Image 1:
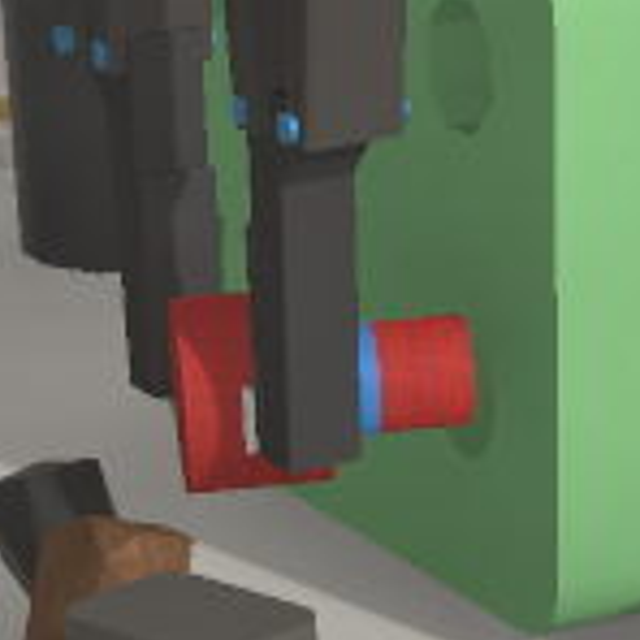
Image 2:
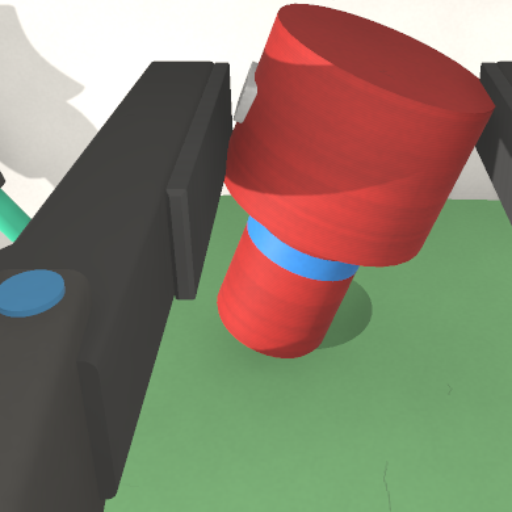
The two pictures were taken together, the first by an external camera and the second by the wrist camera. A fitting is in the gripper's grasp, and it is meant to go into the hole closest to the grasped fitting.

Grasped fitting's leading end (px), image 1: (466, 368)
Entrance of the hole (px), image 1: (464, 396)
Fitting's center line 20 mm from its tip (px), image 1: (344, 380)
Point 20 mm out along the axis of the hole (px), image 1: (355, 415)
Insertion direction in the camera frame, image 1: [0.90, -0.19, 0.39]
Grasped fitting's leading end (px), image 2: (269, 317)
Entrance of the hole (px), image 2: (311, 305)
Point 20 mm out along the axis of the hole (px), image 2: (313, 204)
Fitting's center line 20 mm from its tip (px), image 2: (315, 215)
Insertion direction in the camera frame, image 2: [-0.02, 0.91, 0.42]
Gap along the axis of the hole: 3.1 mm
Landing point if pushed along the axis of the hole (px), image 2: (269, 332)
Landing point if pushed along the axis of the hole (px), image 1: (483, 366)
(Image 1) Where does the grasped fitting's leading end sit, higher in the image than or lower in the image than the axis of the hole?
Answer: Higher
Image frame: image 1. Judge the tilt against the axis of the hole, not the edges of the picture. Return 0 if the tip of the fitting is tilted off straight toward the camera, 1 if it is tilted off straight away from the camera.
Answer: 0
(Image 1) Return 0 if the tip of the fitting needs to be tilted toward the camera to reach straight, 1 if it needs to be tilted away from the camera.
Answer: 1
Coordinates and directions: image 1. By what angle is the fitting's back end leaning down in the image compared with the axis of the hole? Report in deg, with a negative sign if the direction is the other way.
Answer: -4
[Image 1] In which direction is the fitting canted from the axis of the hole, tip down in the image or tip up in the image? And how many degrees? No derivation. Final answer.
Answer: 4° down
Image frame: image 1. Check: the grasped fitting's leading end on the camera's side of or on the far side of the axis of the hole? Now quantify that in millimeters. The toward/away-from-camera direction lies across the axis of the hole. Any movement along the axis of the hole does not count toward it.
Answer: 8.4 mm to the camera's side
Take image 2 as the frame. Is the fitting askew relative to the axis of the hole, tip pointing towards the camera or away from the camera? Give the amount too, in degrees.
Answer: 2° towards
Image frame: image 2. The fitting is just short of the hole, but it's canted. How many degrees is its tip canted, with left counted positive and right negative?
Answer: +20°
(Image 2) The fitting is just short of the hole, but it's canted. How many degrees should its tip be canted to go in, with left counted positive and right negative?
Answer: -20°
